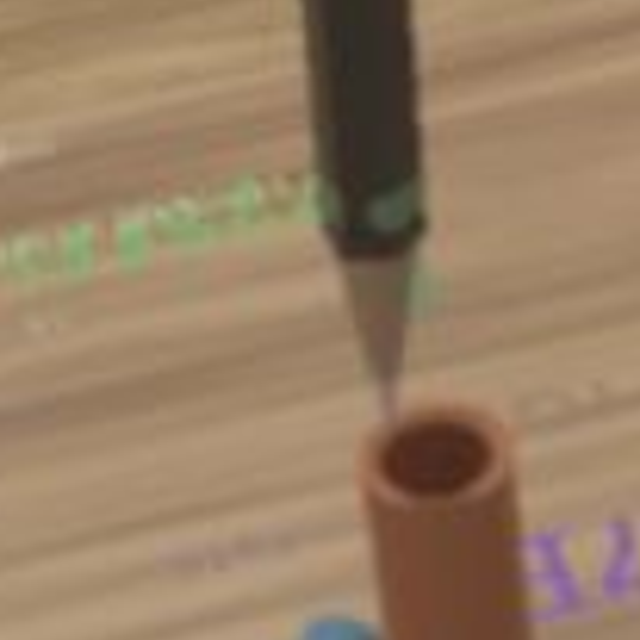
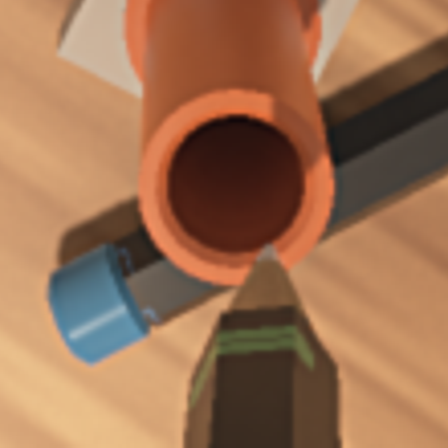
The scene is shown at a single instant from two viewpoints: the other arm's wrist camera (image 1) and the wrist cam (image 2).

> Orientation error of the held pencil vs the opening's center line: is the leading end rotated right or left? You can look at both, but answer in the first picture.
left
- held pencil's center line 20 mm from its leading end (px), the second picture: [264, 358]
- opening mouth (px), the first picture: [435, 452]
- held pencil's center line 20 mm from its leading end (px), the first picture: [376, 252]
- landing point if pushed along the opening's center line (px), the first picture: [393, 453]
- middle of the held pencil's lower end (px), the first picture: [389, 417]
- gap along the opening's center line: 5 mm
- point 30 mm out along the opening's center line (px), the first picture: [404, 213]
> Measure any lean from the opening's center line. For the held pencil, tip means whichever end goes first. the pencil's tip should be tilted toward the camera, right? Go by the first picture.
no
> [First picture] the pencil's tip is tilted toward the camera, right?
yes
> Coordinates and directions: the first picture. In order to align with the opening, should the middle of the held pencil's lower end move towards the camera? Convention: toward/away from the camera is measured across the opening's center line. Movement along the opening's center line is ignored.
yes
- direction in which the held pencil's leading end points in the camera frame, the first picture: [0.07, 0.86, 0.51]
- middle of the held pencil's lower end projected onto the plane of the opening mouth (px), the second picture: [266, 228]
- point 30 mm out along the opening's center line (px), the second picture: [249, 344]
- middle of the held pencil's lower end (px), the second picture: [269, 251]
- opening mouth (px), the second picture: [236, 187]
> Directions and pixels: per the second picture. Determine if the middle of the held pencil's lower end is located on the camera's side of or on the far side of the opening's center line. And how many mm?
4 mm to the far side
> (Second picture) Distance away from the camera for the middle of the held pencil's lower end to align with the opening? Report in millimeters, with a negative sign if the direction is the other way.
-4
